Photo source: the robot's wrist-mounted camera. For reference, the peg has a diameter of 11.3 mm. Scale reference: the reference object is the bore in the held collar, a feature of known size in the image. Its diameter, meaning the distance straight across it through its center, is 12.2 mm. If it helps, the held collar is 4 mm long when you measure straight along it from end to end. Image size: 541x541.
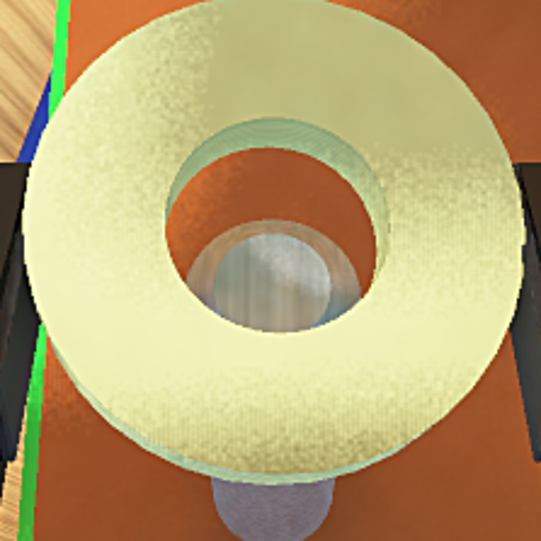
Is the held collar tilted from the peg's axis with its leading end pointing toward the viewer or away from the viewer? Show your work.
Leading end at [270, 247]
10 mm back along its center line: [288, 187]
If it were straight, that would be at [270, 161]
The difference has a component of 24.5 px toward the viewer
At about 17.76 px/mm, that's 24.5 / 17.76 = 1.4 mm
Its rear end leans asin(1.4 / 10) = 8° that way, so its leading end points away from the viewer
Answer: away
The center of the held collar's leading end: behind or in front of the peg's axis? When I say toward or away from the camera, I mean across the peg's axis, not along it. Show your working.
Leading end at [270, 247], peg at [272, 286]
Gap along the axis ≈ 7.4 mm
Pushed straight on, it lands at [271, 299]
Its miss has a component of 12.4 px toward the viewer
Scale that way ≈ 14.8 px/mm
Offset = 12.4 / 14.8 = 0.8 mm
Answer: in front
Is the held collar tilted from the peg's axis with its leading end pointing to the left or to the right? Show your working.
Leading end at [270, 247]
10 mm back along its center line: [288, 187]
If it were straight, that would be at [270, 161]
The difference has a component of 18.2 px to the right
At about 20.09 px/mm, that's 18.2 / 20.09 = 0.9 mm
Its rear end leans asin(0.9 / 10) = 5° that way, so its leading end points to the left
Answer: left
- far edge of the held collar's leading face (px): [272, 30]
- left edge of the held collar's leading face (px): [30, 242]
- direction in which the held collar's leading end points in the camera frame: [-0.09, 0.25, 0.96]
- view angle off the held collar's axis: 18°
